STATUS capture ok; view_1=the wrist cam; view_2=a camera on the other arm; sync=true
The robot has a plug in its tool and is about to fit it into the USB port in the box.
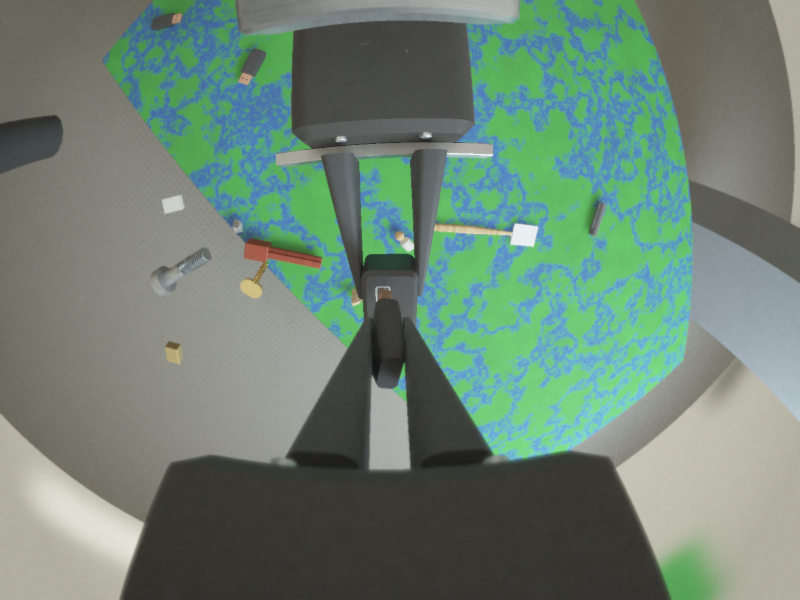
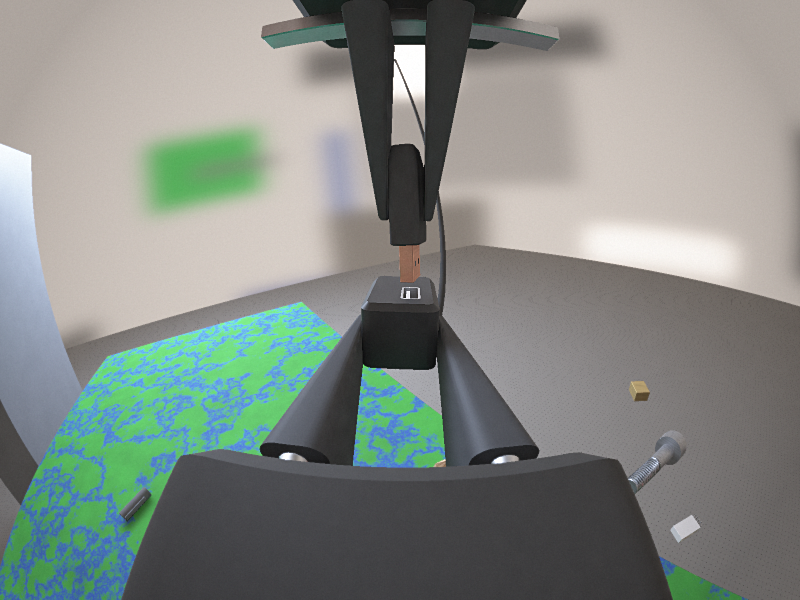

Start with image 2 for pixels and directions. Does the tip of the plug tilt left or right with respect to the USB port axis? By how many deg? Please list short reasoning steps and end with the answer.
Tip at (410, 279)
30 mm back along its center line: (407, 188)
If it were straight, that would be at (412, 188)
The difference has a component of 5.4 px left
At about 3.13 px/mm, that's 5.4 / 3.13 = 1.7 mm
Its tail end leans asin(1.7 / 30) = 3° that way, so its tip points right
So: right, 3°
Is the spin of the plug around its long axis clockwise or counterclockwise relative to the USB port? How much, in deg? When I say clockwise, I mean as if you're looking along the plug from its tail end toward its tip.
clockwise, 11°
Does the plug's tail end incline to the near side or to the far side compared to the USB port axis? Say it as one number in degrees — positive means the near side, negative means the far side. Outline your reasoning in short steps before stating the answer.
If it were straight, the plug would be seen about 76° from end-on
It's seen about 79° from end-on
Its tail end leans 79 - 76 = 3° to the far side, so its tip points to the near side
So: -3
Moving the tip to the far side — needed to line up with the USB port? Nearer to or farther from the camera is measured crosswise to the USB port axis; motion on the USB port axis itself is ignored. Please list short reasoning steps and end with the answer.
Image 2: tip at (410, 279), USB port at (410, 292)
Image 1: tip at (383, 301), USB port at (383, 300)
Let g be the gap along the axis, d the offset away from image 2's camera, and s the offset to the right in image 2
s ≈ -0.1 mm
In image 2 it looks 4.6 mm out along the axis: 0.96 g + 0.29 d = 4.6
In image 1 it looks 0.5 mm out along the axis: 0.49 g + 0.87 d + 0.03 s = 0.5
Solving: g = 5.6 mm, d = -2.6 mm
So: yes
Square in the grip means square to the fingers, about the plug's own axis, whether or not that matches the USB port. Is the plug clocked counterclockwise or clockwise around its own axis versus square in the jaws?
clockwise
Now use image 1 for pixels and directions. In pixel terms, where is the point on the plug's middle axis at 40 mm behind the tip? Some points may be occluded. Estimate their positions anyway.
(389, 366)
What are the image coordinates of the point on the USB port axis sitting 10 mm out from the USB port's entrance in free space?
(382, 311)
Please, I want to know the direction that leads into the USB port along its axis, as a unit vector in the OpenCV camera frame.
[-0.04, -0.49, 0.87]
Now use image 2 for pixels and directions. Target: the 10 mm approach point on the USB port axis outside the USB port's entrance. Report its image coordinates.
(411, 264)
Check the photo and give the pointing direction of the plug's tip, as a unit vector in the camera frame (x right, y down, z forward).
[0.04, 0.97, 0.26]
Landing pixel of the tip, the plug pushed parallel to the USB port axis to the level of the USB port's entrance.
(410, 295)
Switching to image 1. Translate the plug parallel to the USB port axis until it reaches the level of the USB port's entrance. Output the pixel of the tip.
(383, 295)
